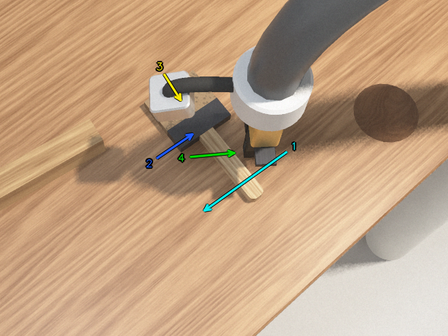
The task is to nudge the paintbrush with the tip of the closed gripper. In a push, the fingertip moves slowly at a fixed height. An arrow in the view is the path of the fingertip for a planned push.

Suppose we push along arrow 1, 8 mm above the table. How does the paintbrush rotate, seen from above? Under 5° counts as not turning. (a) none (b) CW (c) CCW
b
